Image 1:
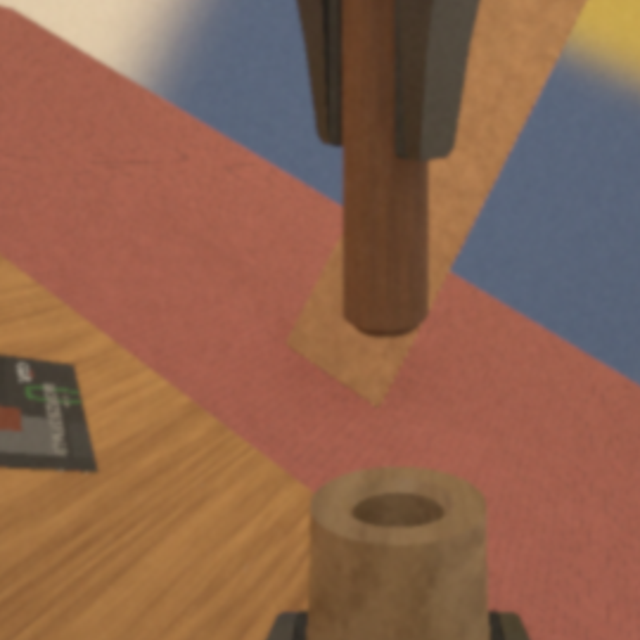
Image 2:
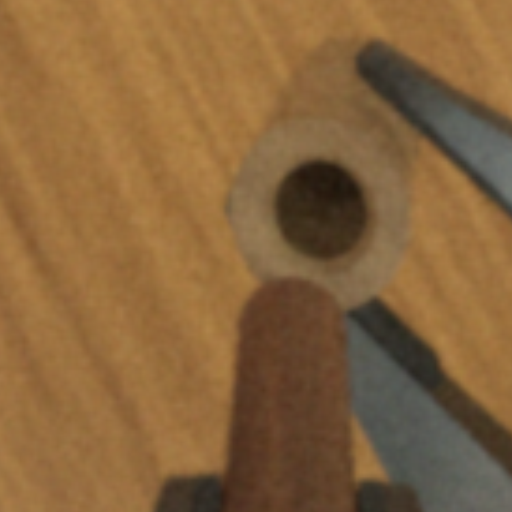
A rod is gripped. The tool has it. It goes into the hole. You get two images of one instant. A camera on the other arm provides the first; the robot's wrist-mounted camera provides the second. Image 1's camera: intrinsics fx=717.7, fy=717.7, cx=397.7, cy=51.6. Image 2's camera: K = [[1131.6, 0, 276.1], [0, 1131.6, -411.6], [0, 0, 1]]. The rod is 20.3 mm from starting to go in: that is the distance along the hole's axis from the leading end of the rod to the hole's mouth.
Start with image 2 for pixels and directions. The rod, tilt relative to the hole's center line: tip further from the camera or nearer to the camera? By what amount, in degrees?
nearer, 5°
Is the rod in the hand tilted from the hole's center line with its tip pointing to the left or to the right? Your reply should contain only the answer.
left
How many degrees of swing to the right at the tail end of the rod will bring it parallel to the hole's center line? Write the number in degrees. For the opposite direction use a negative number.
-10
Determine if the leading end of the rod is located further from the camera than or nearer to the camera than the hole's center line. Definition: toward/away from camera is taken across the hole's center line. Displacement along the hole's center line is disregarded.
further
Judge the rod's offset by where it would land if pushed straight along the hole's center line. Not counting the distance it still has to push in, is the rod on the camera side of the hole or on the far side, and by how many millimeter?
On the far side, 2.0 mm.
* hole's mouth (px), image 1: [398, 501]
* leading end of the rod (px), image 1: [385, 325]
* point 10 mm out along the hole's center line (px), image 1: [398, 411]
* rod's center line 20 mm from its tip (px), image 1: [385, 164]
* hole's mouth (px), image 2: [319, 214]
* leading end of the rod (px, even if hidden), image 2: [292, 320]
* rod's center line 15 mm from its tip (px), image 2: [290, 433]
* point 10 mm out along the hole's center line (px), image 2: [307, 251]
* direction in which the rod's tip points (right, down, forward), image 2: [0.02, 0.01, 1.00]
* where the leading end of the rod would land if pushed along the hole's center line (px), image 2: [318, 233]
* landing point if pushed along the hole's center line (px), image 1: [385, 506]
